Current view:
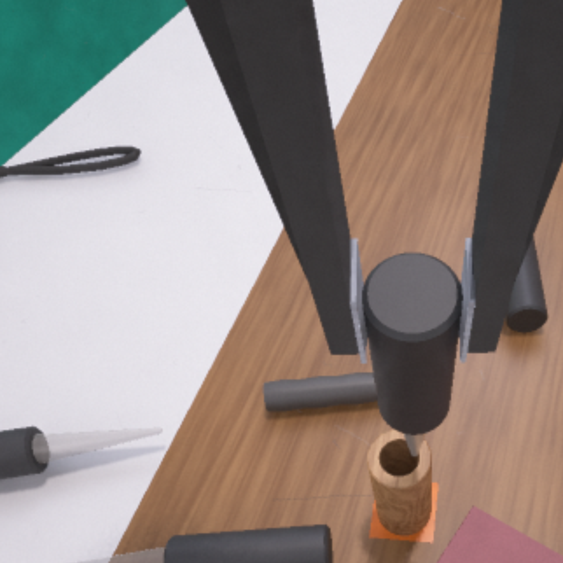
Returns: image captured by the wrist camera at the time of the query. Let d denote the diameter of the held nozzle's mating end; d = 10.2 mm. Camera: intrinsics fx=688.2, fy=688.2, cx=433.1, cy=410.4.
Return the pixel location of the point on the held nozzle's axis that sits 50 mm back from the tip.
(413, 387)
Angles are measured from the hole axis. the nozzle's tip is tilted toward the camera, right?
no
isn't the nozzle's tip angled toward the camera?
no
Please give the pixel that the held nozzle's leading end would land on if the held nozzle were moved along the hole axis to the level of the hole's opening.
(415, 454)
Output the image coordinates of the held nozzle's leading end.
(414, 453)
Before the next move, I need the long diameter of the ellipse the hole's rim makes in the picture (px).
41 px
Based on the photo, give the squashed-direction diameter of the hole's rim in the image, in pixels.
37 px
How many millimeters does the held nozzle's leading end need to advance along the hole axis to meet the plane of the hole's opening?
0 mm
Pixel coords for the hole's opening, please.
(399, 457)
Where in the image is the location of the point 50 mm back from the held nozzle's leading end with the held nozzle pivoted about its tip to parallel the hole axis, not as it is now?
(410, 359)
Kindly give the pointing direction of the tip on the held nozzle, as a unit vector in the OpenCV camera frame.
[-0.02, 0.34, 0.94]
